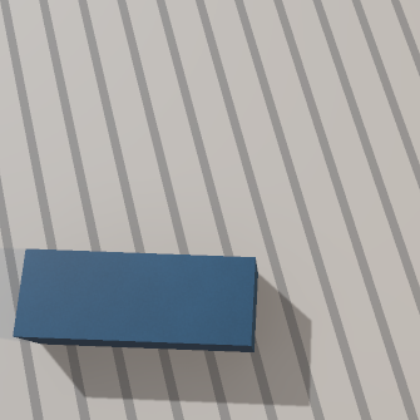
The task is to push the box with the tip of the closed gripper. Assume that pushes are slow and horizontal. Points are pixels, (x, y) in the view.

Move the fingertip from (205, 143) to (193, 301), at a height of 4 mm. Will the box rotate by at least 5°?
Yes.
